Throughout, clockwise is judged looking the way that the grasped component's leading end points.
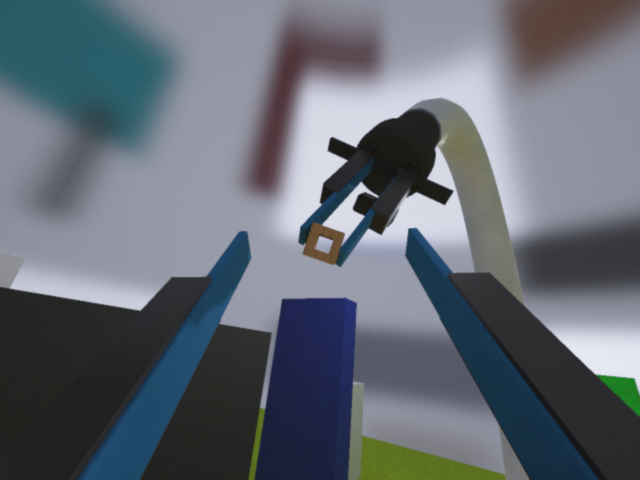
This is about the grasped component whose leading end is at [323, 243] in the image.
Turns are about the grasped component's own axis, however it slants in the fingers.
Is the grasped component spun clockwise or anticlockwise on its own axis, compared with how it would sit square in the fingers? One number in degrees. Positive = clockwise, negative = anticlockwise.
11
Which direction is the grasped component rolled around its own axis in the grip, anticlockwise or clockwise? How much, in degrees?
11° clockwise
